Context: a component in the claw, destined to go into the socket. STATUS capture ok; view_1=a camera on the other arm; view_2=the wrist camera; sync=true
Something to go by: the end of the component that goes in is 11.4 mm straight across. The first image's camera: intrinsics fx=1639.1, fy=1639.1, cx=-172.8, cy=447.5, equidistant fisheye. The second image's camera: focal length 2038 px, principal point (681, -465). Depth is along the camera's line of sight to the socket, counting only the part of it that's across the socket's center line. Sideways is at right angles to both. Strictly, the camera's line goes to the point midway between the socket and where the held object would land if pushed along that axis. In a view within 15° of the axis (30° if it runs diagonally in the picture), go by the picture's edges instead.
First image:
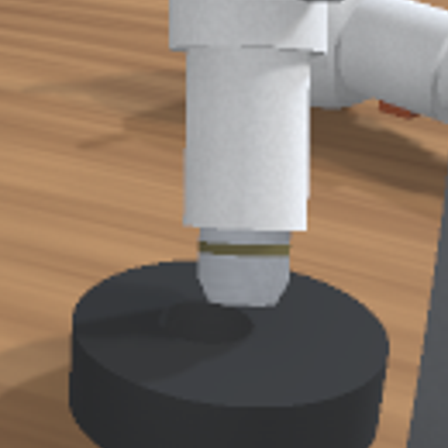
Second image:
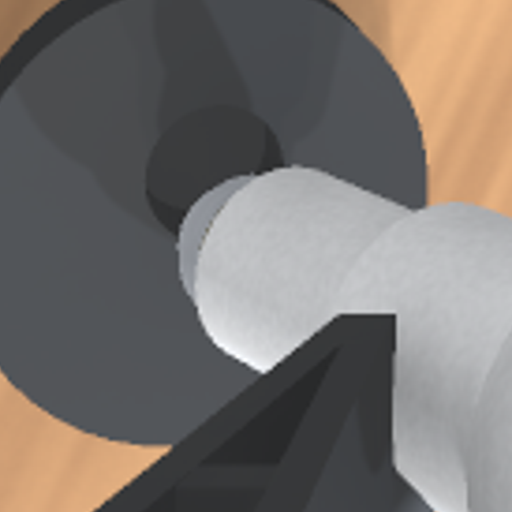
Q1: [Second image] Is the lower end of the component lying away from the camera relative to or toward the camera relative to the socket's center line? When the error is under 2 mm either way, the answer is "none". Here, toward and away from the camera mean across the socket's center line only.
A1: Away

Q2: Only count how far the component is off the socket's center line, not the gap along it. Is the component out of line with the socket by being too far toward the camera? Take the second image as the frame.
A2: No
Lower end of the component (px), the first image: (242, 302)
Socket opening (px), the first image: (205, 322)
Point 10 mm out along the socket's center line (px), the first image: (211, 248)
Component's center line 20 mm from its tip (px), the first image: (246, 140)
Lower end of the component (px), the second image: (222, 235)
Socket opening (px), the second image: (215, 174)
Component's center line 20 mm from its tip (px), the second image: (352, 298)
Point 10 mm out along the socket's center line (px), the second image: (232, 209)
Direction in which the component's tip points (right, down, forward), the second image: [-0.67, 0.01, 0.75]
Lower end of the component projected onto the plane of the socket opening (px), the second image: (218, 225)
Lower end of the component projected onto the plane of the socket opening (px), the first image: (240, 322)
